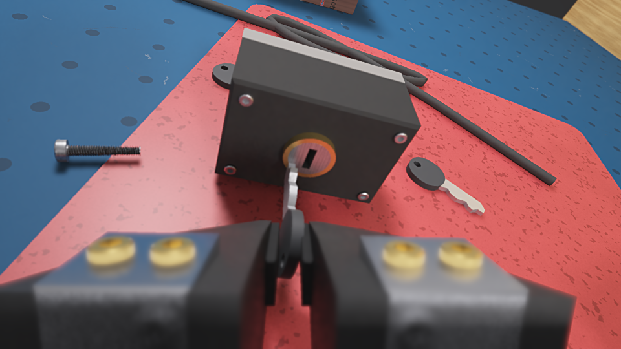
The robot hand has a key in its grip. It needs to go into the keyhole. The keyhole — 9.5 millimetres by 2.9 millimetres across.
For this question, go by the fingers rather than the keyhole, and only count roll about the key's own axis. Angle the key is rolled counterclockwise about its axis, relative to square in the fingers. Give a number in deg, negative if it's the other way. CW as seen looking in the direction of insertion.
-14
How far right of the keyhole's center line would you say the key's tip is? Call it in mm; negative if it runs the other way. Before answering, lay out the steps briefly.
Tip at (291, 165), keyhole at (309, 159)
Gap along the axis ≈ 0.3 mm
Pushed straight in, it lands at (291, 165)
Its miss has a component of 18.3 px left
Scale that way ≈ 2.85 px/mm
Offset = 18.3 / 2.85 = 6.4 mm
Final answer: -6.4
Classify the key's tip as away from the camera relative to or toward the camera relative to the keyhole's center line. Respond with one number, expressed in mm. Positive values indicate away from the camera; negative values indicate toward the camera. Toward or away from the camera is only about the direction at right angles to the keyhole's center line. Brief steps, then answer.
Tip at (291, 165), keyhole at (309, 159)
Gap along the axis ≈ 0.3 mm
Pushed straight in, it lands at (291, 165)
Its miss has a component of 6.3 px away from the camera
Scale that way ≈ 2.06 px/mm
Offset = 6.3 / 2.06 = 3.1 mm
Final answer: 3.1
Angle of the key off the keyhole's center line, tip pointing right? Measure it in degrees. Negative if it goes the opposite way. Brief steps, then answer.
Tip at (291, 165)
30 mm back along its center line: (289, 237)
If it were straight, that would be at (289, 237)
The difference has a component of 0.1 px left
At about 3.42 px/mm, that's 0.1 / 3.42 = 0.0 mm
Its rear end leans asin(0.0 / 30) = 0° that way
Final answer: 0
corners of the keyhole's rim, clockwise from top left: (309, 148), (317, 150), (309, 169), (301, 167)
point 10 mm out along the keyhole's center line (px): (309, 179)
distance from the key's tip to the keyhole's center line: 7.1 mm
